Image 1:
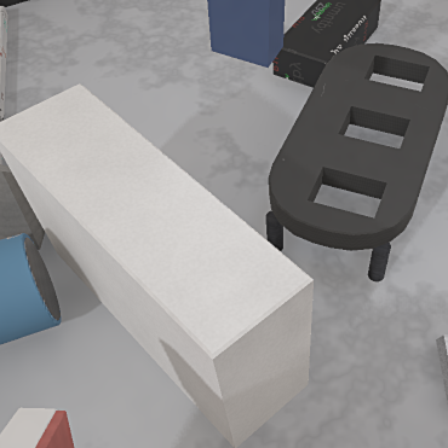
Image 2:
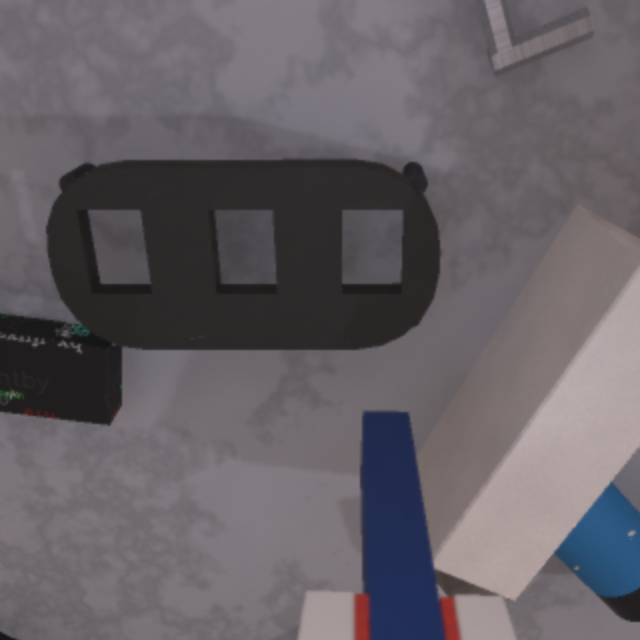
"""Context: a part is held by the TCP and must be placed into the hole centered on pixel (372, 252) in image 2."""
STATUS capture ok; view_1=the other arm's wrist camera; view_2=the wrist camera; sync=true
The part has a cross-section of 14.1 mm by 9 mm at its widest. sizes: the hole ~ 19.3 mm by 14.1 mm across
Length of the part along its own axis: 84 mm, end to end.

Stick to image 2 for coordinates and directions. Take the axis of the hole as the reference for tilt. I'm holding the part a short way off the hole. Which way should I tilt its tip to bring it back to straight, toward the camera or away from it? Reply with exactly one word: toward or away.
toward
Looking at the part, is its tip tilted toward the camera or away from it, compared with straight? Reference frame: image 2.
away
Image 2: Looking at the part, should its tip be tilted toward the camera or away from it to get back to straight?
toward
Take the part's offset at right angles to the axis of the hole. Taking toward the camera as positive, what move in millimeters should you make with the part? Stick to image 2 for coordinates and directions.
26.9 mm
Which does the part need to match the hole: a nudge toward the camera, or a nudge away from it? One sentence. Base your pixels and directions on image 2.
It needs a nudge toward the camera.
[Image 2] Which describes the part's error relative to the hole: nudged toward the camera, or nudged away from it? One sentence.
It's nudged away from the camera.
